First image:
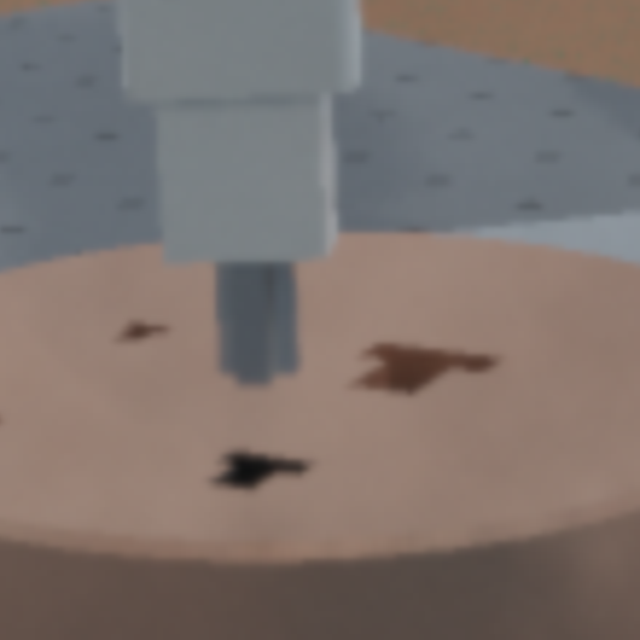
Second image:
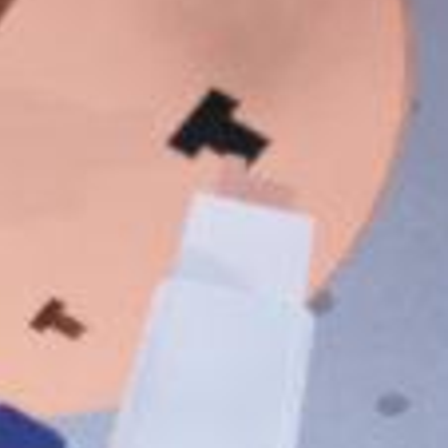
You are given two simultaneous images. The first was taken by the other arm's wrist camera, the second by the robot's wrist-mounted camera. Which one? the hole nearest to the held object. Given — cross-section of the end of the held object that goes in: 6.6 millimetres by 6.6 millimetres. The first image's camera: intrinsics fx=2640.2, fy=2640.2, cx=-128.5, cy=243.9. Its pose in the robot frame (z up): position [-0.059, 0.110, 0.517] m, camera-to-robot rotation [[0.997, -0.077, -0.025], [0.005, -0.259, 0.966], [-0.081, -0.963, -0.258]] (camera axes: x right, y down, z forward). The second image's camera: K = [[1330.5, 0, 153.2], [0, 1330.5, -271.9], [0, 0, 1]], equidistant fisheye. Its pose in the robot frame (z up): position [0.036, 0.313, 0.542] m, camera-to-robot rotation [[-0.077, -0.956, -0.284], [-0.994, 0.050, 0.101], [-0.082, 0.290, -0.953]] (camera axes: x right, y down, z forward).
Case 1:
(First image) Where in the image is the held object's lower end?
(257, 378)

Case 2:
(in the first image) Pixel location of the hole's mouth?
(251, 471)

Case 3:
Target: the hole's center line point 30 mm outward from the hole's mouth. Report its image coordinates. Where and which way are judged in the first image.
(235, 124)

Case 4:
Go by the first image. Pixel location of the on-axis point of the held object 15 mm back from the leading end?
(248, 198)

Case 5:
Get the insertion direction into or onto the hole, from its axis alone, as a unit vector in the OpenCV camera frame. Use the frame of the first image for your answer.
[0.08, 0.96, 0.26]

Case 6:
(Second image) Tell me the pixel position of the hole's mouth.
(224, 136)

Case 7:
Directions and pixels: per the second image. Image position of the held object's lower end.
(255, 190)

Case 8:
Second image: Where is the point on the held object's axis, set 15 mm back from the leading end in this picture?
(231, 302)

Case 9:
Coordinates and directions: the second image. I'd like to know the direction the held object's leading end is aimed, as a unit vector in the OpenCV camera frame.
[0.18, -0.28, 0.94]

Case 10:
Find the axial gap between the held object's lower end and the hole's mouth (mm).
9.2

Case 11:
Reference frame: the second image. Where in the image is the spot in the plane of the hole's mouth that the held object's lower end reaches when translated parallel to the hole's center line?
(256, 131)

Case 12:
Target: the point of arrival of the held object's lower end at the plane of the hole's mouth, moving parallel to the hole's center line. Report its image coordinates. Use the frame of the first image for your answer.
(262, 483)

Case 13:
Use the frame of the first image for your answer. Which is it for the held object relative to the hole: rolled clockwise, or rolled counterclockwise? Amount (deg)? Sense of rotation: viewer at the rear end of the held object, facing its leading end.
23 deg counterclockwise

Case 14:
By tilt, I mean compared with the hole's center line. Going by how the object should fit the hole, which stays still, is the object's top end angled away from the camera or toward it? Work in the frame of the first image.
The top end is angled 6 degrees away from the camera.

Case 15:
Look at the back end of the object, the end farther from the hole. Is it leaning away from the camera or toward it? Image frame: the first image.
Away

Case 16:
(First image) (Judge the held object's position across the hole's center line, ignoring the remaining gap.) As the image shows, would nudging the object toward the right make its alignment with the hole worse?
Yes

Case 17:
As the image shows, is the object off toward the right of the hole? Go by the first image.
Yes

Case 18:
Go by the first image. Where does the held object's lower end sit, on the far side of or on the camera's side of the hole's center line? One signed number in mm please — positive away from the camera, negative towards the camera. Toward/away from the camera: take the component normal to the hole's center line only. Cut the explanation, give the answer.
-2.9

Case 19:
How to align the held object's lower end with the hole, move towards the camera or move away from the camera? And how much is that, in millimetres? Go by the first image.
2.9 mm away
